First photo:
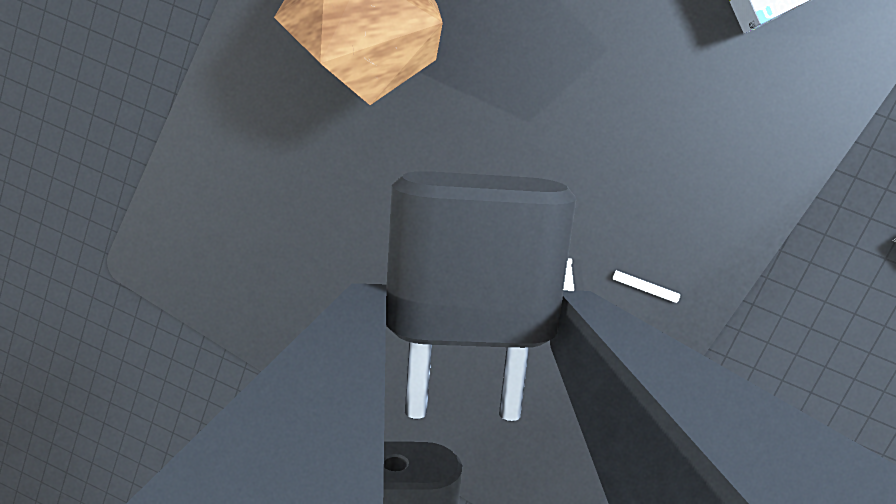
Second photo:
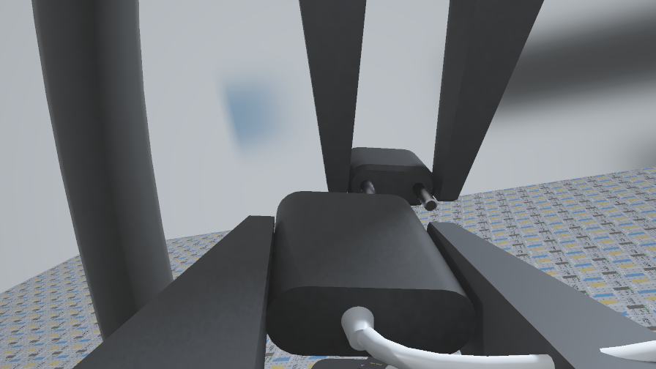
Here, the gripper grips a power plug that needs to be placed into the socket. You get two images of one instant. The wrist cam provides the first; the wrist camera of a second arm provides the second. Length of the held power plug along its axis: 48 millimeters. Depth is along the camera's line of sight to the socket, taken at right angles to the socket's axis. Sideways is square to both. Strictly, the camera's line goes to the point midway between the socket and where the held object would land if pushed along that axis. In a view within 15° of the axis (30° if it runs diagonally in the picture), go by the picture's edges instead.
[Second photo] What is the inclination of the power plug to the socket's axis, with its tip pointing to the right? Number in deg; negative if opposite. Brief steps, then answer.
Tip at (402, 204)
30 mm back along its center line: (386, 177)
If it were straight, that would be at (386, 176)
The difference has a component of 0.4 px to the right
At about 2.63 px/mm, that's 0.4 / 2.63 = 0.2 mm
Its rear end leans asin(0.2 / 30) = 0° that way
Answer: 0

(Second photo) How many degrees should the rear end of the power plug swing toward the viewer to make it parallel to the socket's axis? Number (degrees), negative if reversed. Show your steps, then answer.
Tip at (402, 204)
30 mm back along its center line: (386, 177)
If it were straight, that would be at (386, 176)
The difference has a component of 0.8 px away from the viewer
At about 2.46 px/mm, that's 0.8 / 2.46 = 0.3 mm
Its rear end leans asin(0.3 / 30) = 1° that way, so its tip points toward the viewer
Answer: +1

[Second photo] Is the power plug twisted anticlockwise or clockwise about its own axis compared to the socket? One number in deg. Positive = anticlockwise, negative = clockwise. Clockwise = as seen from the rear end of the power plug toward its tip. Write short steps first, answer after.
Across its tip, its midline runs from (366, 202) to (437, 205)
Matched to the socket, that would run from (366, 202) to (437, 205)
So it's rolled about 0°
Answer: 0

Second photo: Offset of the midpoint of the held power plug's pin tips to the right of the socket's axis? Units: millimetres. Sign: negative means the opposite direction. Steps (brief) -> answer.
Tip at (402, 204), socket at (335, 214)
Gap along the axis ≈ 11.2 mm
Pushed straight in, it lands at (410, 217)
Its miss has a component of 67.9 px to the right
Scale that way ≈ 3.34 px/mm
Offset = 67.9 / 3.34 = 20.3 mm
Answer: +20.3

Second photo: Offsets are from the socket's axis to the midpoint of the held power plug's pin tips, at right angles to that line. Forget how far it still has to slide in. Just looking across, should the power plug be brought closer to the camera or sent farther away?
closer

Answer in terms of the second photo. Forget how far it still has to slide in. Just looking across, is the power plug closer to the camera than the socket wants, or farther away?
farther away
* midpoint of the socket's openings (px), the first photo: (348, 462)
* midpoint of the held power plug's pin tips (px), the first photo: (462, 415)
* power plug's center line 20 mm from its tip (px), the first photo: (471, 324)
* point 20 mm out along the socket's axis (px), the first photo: (350, 374)
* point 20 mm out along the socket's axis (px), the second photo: (331, 192)
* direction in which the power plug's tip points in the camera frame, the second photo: [0.05, 0.30, -0.95]
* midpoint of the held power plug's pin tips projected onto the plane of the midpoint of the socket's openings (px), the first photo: (458, 462)

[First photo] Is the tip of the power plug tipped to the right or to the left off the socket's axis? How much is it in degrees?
0°

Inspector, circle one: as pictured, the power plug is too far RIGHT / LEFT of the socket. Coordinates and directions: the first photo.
Right
